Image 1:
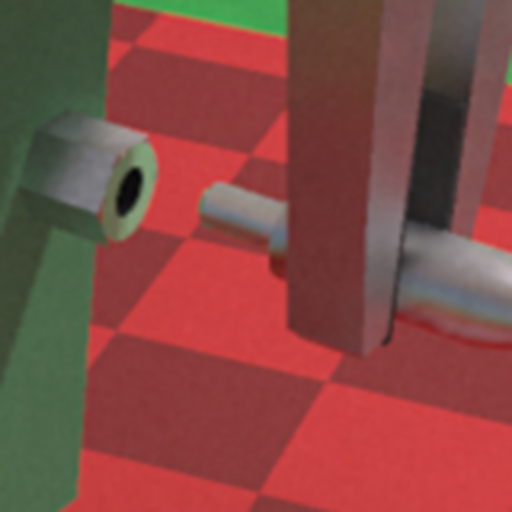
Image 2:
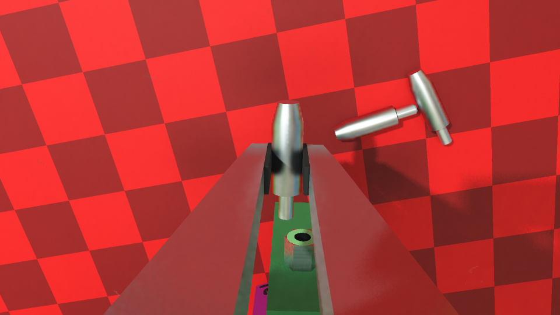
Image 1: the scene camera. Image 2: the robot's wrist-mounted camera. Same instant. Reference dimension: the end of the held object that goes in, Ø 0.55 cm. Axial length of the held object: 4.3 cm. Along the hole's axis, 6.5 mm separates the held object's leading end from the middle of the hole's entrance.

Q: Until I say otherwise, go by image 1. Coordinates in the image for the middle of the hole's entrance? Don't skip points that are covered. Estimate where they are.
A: x=129, y=191
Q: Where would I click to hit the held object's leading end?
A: x=206, y=203
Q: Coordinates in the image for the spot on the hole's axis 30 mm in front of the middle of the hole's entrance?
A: x=367, y=273
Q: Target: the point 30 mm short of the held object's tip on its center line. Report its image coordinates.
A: x=446, y=285
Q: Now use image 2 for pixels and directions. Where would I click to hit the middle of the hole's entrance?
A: x=302, y=237
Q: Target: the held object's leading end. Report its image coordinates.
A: x=285, y=218
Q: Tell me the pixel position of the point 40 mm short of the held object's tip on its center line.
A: x=288, y=109
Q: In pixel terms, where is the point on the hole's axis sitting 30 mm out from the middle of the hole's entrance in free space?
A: x=305, y=159
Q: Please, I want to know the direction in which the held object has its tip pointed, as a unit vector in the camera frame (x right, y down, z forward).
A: [-0.01, 0.94, 0.33]
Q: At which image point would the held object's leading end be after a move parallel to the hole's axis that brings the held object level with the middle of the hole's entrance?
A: x=285, y=234
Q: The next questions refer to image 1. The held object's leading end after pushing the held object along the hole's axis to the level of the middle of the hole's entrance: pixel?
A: x=156, y=186
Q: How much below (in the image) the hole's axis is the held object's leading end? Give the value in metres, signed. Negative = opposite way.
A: -0.0016
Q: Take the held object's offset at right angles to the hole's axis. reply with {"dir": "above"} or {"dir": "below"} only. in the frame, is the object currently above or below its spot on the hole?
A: {"dir": "above"}
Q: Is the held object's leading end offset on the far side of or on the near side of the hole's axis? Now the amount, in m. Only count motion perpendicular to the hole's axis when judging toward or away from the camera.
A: Far side, 0.0063 m
